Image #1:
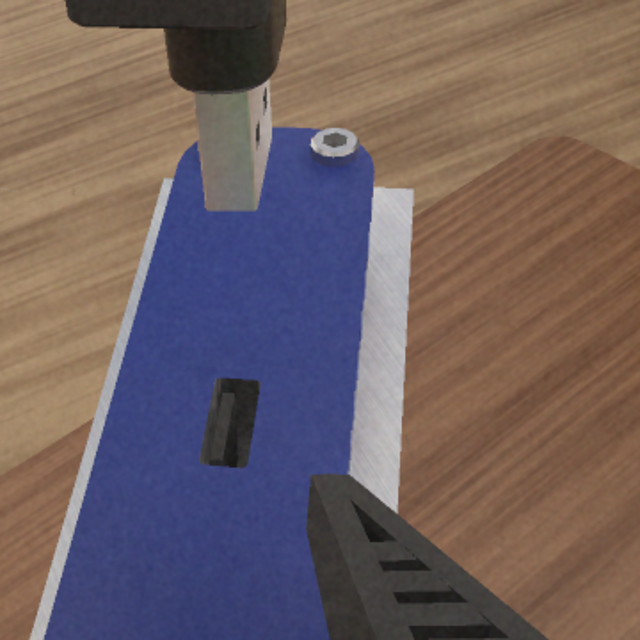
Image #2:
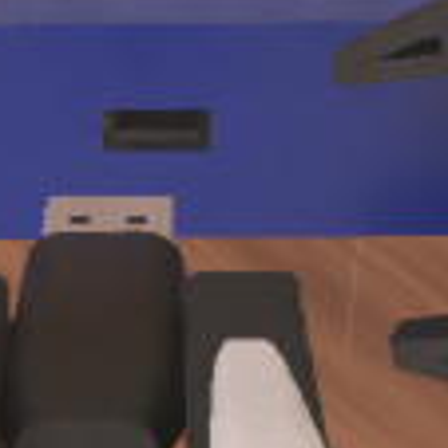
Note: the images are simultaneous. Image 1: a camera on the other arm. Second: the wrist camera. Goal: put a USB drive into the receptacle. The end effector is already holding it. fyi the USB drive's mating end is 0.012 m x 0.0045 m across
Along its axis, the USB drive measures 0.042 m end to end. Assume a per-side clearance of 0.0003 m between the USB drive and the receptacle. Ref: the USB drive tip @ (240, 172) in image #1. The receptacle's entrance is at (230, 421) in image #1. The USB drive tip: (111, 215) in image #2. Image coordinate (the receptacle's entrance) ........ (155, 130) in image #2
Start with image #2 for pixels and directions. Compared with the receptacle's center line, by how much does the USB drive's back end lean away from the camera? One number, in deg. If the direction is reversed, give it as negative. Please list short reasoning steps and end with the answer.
Tip at (111, 215)
30 mm back along its center line: (94, 372)
If it were straight, that would be at (100, 357)
The difference has a component of 16.0 px further from the camera
At about 11.2 px/mm, that's 16.0 / 11.2 = 1.4 mm
Its back end leans asin(1.4 / 30) = 3° that way, so its tip points nearer to the camera
So: 3
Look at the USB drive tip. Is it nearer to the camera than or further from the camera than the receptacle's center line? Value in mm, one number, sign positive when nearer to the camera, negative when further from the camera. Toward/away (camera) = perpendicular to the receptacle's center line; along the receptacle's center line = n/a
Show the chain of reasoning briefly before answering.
Image #2: tip at (111, 215), receptacle at (155, 130)
Image #1: tip at (240, 172), receptacle at (230, 421)
Let g be the gap along the axis, d the offset away from image #2's camera, and s the offset to the right in image #2
s ≈ -4.2 mm
In image #2 it looks 8.4 mm out along the axis: 0.33 g + 0.94 d + 0.03 s = 8.4
In image #1 it looks 22.3 mm out along the axis: 0.67 g + 0.17 d - 0.72 s = 22.3
Solving: g = 29.1 mm, d = -1.1 mm
So: 1.1
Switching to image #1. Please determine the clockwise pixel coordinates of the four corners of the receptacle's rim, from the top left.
(215, 377), (261, 380), (246, 468), (197, 464)
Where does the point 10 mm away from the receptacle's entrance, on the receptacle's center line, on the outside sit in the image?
(227, 354)
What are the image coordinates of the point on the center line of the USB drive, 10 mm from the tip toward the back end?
(231, 72)
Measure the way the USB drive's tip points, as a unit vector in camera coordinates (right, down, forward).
[0.12, 0.69, 0.71]
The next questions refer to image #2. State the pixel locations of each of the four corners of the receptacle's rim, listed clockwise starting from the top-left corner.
(99, 109), (210, 108), (210, 150), (100, 151)
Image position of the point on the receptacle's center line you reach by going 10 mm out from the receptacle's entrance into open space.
(155, 160)
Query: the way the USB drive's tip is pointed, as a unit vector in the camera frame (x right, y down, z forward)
[0.00, -0.33, 0.94]
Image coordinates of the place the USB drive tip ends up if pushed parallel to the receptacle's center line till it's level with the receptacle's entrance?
(119, 119)
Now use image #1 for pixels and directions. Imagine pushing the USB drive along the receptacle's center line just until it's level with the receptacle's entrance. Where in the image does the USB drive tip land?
(248, 393)
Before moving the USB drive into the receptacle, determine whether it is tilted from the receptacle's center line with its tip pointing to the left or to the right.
right
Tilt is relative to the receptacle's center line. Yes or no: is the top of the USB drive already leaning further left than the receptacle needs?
yes
